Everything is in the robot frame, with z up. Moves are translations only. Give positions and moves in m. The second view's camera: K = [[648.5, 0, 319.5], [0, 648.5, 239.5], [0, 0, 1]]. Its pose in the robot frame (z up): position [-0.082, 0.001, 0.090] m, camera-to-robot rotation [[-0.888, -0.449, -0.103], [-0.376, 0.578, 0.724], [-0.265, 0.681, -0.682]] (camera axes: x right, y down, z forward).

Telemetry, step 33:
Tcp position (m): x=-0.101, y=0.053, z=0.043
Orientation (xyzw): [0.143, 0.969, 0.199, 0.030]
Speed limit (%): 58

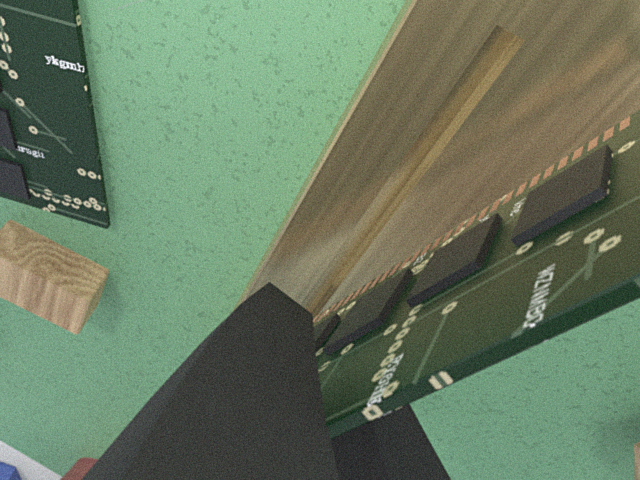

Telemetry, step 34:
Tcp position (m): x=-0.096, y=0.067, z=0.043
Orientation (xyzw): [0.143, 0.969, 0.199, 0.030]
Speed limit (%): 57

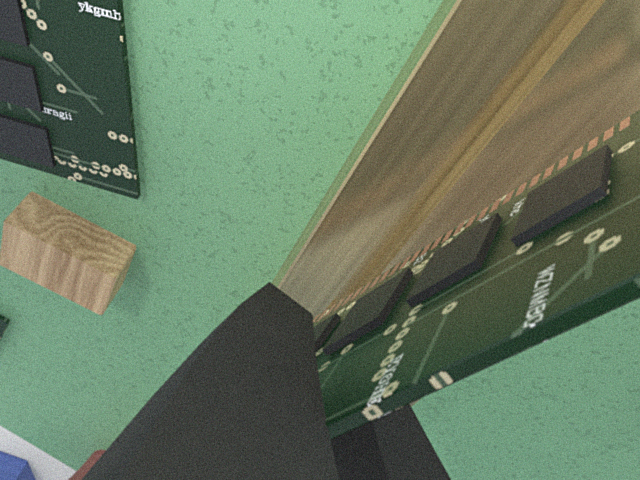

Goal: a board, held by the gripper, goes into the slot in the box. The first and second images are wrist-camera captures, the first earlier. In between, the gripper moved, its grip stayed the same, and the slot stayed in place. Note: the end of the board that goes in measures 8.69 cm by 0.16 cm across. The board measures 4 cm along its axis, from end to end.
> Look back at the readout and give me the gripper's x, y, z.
x=-0.096, y=0.067, z=0.043
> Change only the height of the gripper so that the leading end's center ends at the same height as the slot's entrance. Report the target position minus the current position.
x=0.000, y=0.000, z=-0.011
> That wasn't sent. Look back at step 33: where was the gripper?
x=-0.101, y=0.053, z=0.043
